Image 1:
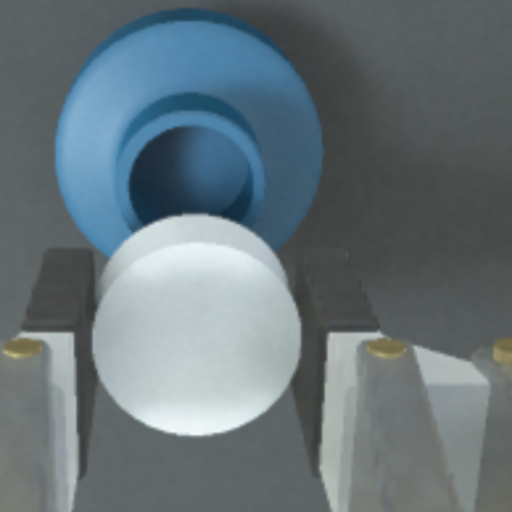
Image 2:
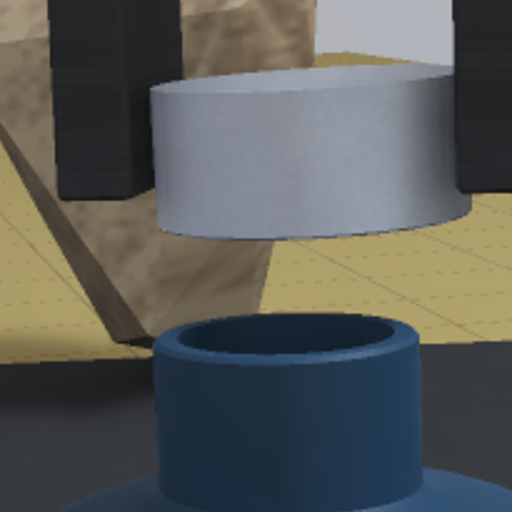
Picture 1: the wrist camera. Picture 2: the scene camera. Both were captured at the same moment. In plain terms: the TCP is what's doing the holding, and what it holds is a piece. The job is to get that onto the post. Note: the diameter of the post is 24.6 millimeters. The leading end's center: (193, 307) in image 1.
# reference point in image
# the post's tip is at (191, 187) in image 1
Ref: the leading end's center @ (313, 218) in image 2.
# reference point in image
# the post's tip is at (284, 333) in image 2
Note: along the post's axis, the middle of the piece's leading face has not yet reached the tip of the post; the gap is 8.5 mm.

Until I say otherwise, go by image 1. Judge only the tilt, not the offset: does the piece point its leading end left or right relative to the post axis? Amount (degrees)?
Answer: left, 0.8°
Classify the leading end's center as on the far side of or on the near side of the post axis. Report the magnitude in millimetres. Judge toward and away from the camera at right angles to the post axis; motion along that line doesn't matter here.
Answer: far side, 17.3 mm
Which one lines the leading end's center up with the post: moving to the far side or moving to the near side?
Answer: near side
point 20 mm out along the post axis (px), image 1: (194, 226)
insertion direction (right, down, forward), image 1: [0.00, -0.39, 0.92]
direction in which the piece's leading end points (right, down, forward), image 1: [-0.01, -0.39, 0.92]
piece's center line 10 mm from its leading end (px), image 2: (308, 117)
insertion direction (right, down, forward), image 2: [0.06, 0.98, 0.17]
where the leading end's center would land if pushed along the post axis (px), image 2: (316, 302)
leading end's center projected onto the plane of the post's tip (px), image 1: (192, 288)
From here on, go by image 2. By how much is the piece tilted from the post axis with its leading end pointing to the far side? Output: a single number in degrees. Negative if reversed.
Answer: 0.1
